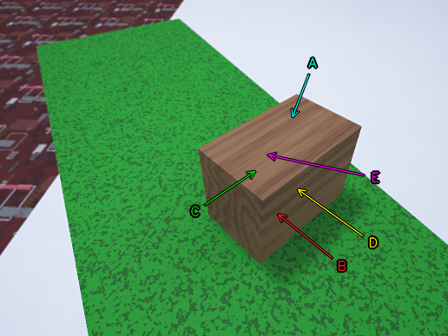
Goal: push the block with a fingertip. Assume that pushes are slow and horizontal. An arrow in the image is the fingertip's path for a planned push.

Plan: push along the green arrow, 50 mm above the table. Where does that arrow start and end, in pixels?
From (205, 204) to (254, 171)

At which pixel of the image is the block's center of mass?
(279, 173)

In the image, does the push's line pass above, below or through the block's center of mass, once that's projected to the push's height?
Through it

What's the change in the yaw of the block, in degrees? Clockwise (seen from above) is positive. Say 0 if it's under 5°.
0
